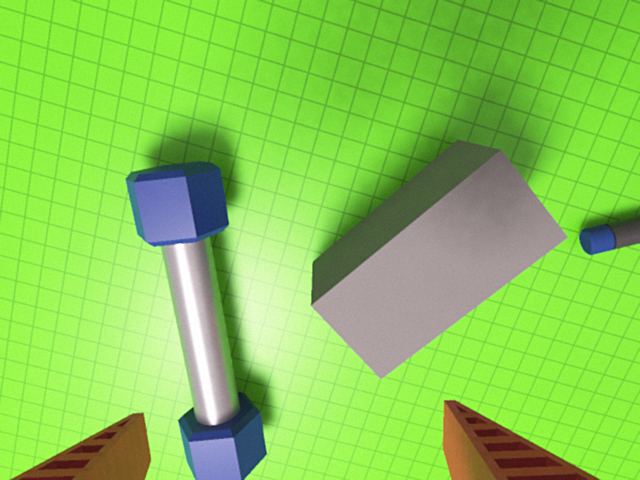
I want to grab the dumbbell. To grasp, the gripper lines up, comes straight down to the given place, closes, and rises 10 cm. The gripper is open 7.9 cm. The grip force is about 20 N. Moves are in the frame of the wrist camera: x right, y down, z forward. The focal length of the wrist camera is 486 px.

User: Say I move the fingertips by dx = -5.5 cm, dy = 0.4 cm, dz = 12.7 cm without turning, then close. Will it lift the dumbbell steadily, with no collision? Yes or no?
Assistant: Yes

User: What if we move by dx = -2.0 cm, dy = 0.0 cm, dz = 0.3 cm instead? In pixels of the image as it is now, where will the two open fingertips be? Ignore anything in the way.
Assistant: [79, 432] and [367, 420]

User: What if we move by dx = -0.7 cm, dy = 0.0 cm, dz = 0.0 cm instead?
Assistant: [122, 436] and [417, 424]

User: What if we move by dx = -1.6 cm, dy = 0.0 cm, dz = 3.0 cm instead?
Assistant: [132, 399] and [371, 389]

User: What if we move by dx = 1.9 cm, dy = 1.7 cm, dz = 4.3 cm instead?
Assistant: [244, 435] and [467, 426]

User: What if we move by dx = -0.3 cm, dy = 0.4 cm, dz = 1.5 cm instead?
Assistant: [156, 430] and [420, 419]
